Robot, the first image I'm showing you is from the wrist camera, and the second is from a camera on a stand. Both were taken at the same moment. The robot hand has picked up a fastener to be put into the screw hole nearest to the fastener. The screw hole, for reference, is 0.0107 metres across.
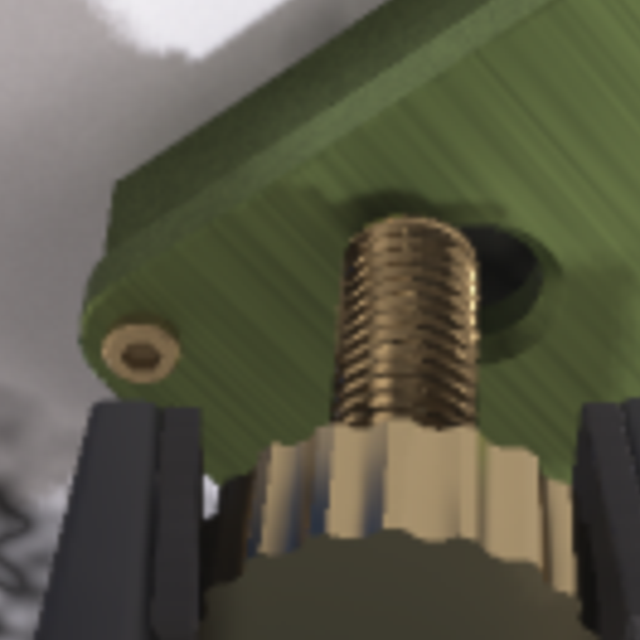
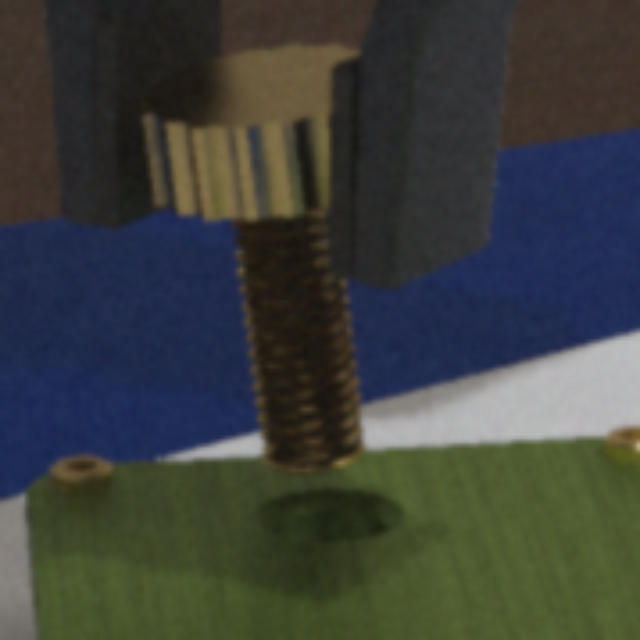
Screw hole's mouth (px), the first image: x=473, y=296
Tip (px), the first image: x=410, y=263
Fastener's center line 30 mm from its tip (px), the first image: x=396, y=581
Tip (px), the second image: x=314, y=456
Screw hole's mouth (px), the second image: x=329, y=515
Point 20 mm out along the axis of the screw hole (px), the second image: x=324, y=309
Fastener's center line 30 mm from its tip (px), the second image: x=276, y=151
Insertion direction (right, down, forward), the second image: [0.04, 0.91, 0.41]
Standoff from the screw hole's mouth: 3.0 mm
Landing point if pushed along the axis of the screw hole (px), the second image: x=315, y=487
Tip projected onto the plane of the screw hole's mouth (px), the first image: x=408, y=238
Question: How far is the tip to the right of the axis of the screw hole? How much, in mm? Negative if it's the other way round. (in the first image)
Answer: -4.4
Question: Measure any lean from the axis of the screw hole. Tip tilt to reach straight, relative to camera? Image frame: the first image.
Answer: 3° away from the camera.
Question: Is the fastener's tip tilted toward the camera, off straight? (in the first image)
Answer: Yes.
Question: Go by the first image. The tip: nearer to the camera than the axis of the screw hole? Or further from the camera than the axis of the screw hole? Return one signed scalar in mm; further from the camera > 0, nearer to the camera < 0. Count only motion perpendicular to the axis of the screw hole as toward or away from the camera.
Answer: -6.0
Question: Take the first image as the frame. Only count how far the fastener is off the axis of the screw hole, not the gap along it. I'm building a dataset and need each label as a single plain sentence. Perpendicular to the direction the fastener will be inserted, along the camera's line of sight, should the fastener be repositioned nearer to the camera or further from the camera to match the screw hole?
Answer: It should be repositioned further from the camera.
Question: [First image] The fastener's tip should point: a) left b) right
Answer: a
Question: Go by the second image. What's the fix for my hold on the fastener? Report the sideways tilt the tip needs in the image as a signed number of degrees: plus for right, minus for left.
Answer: -5°
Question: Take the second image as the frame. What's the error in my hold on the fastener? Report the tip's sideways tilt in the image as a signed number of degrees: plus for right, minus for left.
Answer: 5°
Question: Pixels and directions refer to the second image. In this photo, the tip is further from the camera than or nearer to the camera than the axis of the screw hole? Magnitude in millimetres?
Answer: Further, 7.4 mm
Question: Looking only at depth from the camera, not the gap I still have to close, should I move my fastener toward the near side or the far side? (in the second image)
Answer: Toward the near side.
